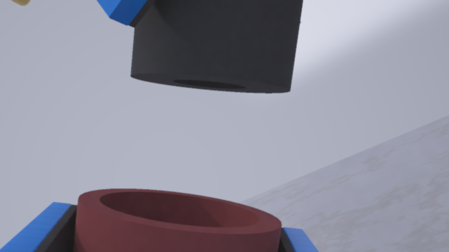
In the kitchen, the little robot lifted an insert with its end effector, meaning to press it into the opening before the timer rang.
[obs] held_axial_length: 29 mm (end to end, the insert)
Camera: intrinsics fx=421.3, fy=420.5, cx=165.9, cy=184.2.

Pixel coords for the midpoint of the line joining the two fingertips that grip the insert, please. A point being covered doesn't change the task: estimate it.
(223, 20)

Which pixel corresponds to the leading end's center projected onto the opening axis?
(195, 84)

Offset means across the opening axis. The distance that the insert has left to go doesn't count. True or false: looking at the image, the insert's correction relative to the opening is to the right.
False

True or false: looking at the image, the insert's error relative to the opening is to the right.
True

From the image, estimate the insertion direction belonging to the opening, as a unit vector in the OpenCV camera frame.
[-0.12, 0.98, 0.13]

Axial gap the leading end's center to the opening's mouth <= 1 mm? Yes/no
No

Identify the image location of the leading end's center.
(209, 84)

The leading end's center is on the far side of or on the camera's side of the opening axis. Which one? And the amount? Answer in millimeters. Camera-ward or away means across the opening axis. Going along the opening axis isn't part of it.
3.1 mm to the camera's side

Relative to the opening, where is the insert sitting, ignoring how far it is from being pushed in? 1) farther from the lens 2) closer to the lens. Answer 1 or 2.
2

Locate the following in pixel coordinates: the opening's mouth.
(179, 206)

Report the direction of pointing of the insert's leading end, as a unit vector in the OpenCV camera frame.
[-0.10, 0.98, 0.16]

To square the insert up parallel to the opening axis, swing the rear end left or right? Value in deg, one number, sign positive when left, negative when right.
-1

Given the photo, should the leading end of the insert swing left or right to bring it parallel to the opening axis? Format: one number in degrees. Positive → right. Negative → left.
-1

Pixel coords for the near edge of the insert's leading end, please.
(211, 76)

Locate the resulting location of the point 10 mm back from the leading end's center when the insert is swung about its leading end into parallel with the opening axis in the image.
(214, 43)

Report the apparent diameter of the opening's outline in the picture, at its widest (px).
162

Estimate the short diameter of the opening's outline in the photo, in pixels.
29

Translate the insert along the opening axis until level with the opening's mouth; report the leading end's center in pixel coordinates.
(192, 210)

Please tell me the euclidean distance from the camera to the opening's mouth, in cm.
11.3 cm

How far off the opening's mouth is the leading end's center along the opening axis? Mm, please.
32.2 mm

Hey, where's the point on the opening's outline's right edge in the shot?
(259, 217)

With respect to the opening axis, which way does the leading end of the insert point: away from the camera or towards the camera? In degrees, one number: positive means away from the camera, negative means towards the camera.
2
